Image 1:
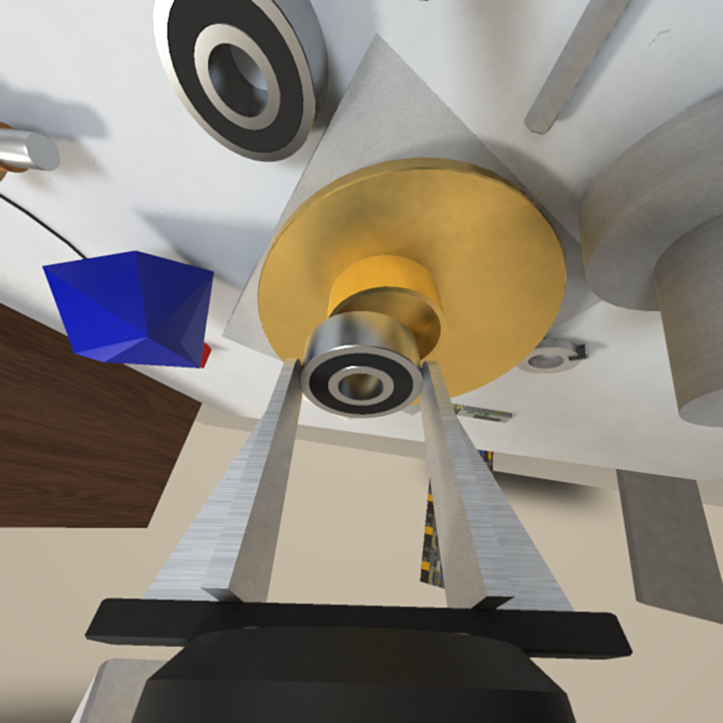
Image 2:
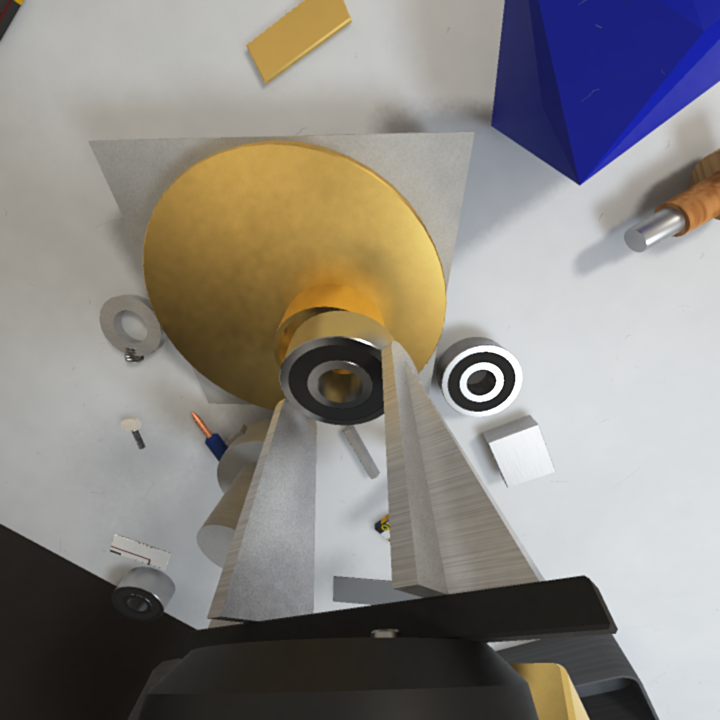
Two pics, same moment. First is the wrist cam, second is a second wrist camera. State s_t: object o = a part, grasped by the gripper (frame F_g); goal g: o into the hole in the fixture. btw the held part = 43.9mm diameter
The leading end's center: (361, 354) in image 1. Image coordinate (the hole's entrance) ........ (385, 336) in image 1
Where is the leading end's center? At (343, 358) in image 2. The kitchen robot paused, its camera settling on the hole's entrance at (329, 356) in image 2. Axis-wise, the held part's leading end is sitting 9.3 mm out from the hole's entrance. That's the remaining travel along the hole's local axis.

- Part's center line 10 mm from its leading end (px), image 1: (361, 374)
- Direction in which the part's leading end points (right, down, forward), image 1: [0.02, -0.75, 0.66]
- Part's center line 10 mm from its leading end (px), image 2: (341, 375)
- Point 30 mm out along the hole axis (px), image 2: (319, 407)
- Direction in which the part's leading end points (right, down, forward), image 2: [0.05, -0.62, 0.79]
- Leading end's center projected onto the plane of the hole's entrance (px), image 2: (345, 345)
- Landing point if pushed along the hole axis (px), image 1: (361, 337)
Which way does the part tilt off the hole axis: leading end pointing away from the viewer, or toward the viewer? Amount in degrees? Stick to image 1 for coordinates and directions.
0°
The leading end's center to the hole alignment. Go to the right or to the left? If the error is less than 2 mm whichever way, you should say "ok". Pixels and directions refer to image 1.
Right
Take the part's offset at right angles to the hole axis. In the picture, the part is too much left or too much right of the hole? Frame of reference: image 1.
Too much left
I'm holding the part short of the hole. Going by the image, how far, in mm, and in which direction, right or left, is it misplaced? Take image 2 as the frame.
6 mm, right
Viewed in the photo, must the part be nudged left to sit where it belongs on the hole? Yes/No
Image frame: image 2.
Yes
